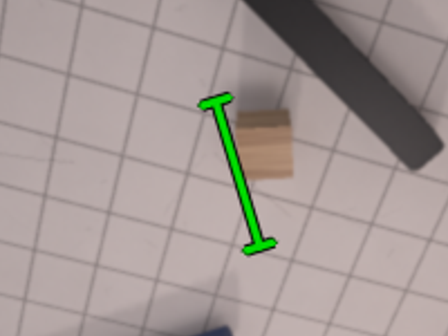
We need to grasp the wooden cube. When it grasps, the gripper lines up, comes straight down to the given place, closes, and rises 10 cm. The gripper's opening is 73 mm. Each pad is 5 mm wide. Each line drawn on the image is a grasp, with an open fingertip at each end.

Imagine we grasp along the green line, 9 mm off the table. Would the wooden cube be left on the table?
Yes.
